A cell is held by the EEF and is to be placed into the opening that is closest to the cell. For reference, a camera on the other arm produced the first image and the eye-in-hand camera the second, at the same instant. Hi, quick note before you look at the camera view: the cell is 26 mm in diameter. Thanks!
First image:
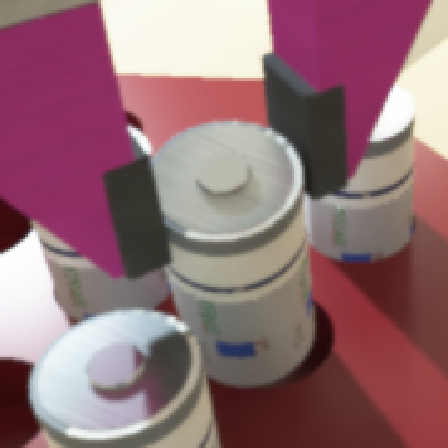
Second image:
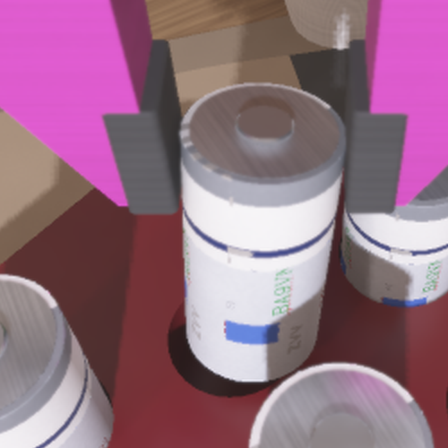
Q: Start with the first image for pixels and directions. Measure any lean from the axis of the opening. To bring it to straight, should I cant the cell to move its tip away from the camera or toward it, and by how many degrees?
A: Tip toward the camera, 11°
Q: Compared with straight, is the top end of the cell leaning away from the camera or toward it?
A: Toward
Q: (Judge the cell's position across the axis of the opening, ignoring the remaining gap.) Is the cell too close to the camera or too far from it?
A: Too close
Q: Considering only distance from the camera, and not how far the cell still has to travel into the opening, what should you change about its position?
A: Move it farther from the camera
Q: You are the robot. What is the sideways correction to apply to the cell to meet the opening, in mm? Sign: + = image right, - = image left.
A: +3.8 mm
